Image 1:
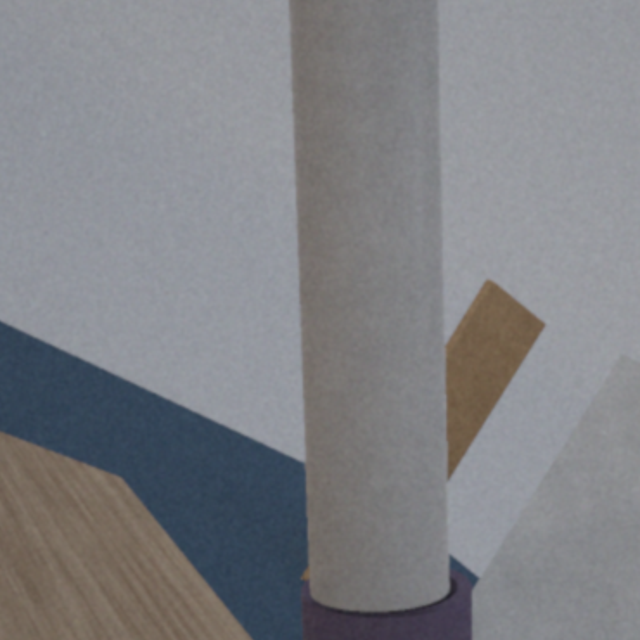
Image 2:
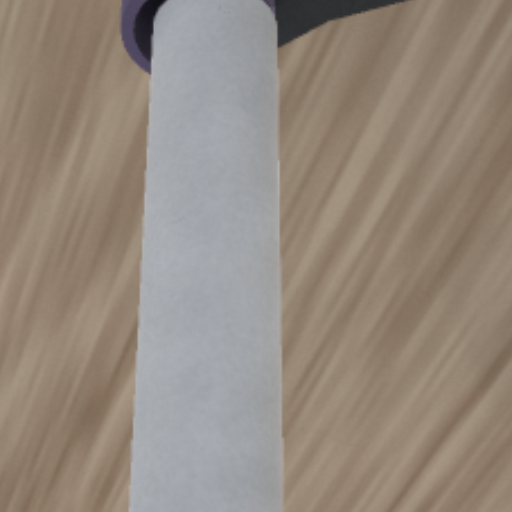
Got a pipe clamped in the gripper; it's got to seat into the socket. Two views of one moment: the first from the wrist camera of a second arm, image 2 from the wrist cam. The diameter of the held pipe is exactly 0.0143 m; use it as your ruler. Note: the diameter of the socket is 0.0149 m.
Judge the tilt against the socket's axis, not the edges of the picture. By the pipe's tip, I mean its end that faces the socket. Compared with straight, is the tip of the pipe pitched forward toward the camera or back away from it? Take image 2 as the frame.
The tip is pitched forward toward the camera.
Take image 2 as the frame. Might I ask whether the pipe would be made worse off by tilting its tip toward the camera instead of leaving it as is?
Yes
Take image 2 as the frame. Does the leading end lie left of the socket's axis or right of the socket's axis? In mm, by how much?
Right, 1.9 mm
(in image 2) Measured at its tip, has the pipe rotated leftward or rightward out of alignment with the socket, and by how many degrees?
Rightward, 1.8°
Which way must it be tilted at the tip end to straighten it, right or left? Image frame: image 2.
left
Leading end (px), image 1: (379, 589)
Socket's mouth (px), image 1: (386, 586)
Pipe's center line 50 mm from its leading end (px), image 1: (365, 84)
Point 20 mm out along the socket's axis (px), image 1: (383, 397)
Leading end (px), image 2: (215, 31)
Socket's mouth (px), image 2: (198, 31)
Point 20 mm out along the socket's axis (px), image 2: (200, 167)
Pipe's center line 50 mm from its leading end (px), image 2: (207, 422)
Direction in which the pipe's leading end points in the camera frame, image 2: [0.01, -0.89, 0.46]
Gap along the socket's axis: 0.4 mm
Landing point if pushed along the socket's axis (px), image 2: (215, 28)
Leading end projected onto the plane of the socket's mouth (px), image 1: (379, 592)
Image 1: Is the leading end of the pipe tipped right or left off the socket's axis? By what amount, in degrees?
Right, 0.4°
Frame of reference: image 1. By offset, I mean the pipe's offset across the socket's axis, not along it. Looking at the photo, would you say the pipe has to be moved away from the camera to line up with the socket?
Yes
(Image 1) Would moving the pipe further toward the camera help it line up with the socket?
No
